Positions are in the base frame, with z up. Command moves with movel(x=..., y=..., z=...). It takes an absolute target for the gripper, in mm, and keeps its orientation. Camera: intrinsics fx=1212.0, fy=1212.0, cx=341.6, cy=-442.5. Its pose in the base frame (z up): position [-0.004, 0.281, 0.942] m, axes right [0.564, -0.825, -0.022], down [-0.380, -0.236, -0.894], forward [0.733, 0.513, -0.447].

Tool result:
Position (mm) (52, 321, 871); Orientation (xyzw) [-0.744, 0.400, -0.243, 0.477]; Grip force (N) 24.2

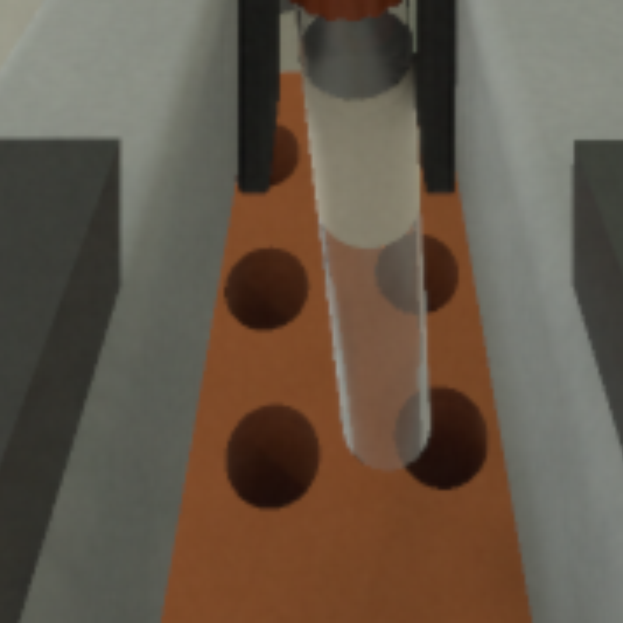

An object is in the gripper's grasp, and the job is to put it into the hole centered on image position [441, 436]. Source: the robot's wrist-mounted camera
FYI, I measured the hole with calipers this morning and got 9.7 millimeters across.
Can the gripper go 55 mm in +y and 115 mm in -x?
movel(x=-63, y=376, z=871)
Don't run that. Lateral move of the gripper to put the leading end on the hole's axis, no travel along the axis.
movel(x=58, y=318, z=871)
